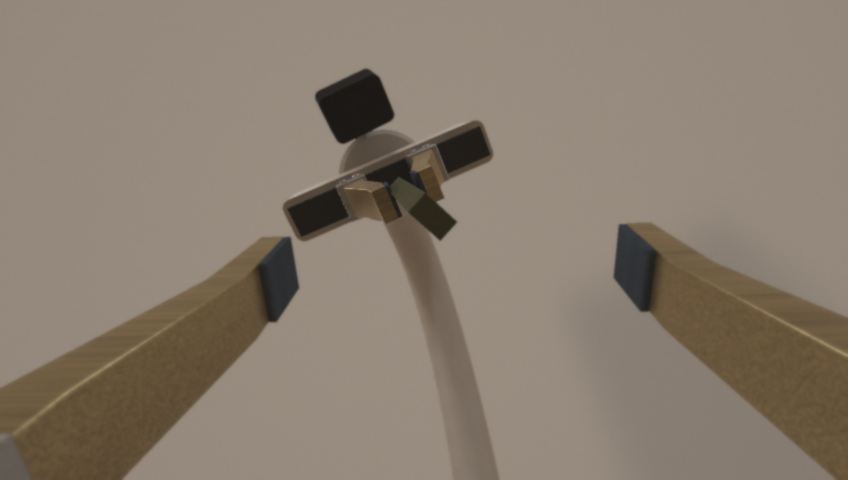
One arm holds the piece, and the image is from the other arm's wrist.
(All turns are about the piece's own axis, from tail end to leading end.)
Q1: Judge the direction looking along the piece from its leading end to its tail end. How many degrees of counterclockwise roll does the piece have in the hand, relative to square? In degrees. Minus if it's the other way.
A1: 25
